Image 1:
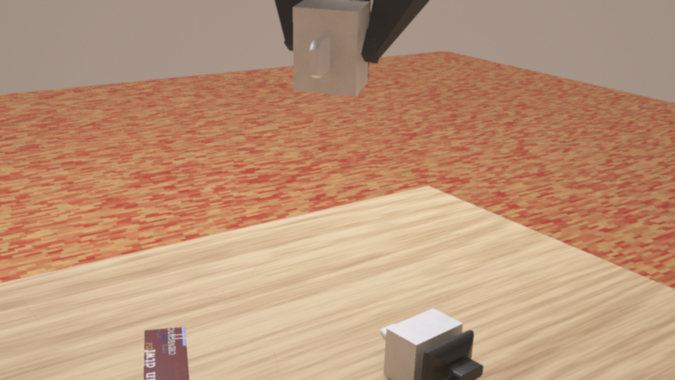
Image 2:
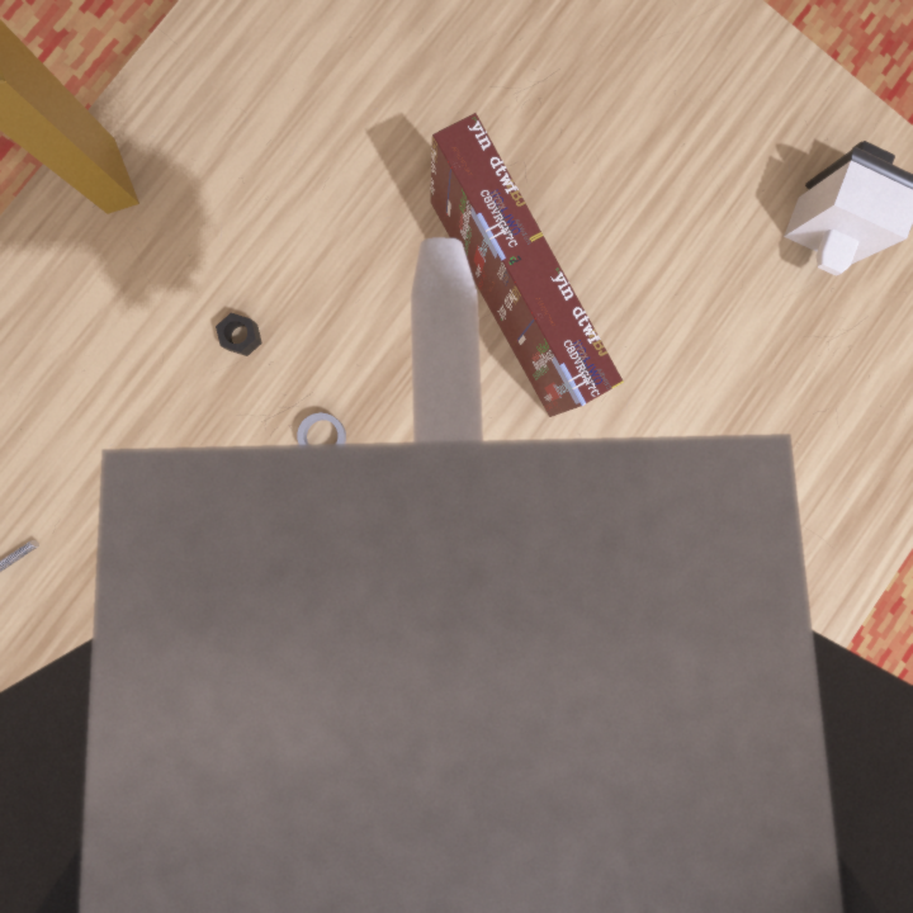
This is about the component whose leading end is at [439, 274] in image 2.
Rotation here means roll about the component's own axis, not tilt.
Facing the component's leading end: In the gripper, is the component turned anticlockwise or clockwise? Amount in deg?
3 deg anticlockwise

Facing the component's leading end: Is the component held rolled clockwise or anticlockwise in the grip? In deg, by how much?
3 deg anticlockwise
